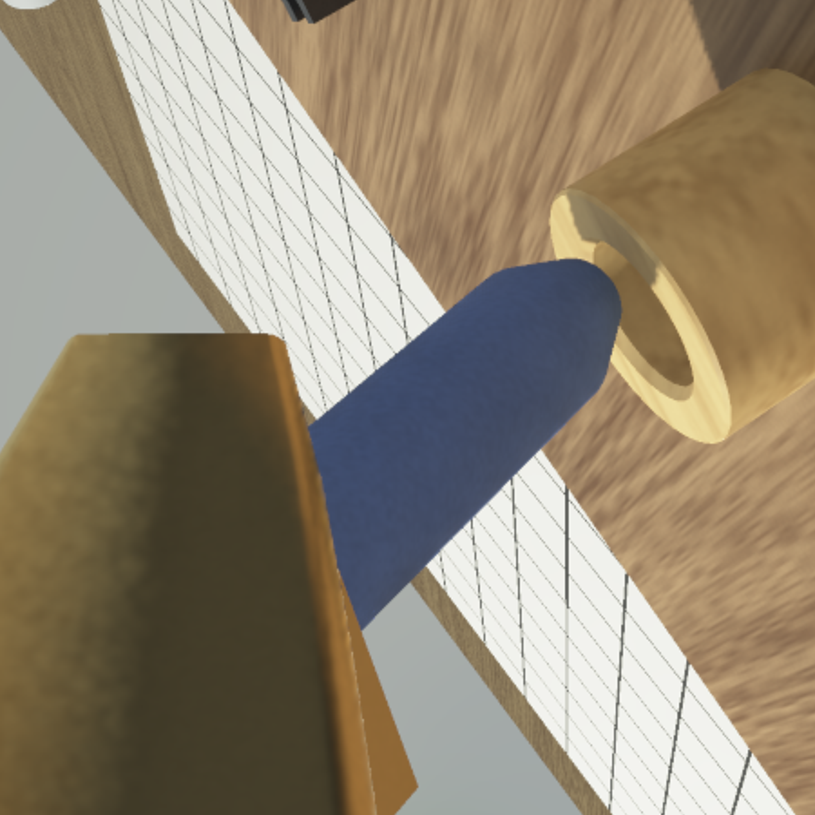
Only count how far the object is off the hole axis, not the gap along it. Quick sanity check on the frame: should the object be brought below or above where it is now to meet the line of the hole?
Below
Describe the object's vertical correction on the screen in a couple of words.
Move it down
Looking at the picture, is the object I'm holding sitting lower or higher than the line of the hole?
higher
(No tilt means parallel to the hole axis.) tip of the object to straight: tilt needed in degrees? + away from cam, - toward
-36°
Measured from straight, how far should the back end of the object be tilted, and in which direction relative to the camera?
36°, away from the camera
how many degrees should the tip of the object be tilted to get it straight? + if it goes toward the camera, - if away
+36°
